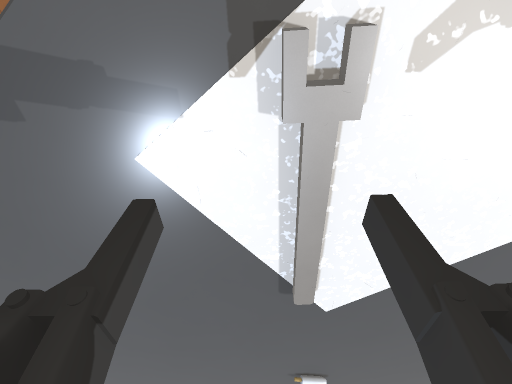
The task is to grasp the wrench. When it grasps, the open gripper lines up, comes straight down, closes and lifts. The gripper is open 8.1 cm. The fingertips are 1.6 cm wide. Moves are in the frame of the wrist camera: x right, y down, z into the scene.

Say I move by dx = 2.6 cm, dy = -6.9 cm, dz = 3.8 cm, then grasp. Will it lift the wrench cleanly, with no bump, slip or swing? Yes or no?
No

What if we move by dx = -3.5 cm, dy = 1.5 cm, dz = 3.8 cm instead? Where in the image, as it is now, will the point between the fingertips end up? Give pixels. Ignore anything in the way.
[195, 235]

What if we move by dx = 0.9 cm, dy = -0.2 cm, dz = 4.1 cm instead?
[277, 203]

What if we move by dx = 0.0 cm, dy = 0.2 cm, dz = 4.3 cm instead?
[260, 210]

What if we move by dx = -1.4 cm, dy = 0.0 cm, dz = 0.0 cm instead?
[225, 212]

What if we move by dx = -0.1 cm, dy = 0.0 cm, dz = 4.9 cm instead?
[258, 205]

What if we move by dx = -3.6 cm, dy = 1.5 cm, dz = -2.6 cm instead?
[141, 268]

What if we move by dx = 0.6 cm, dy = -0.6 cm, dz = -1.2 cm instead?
[280, 196]
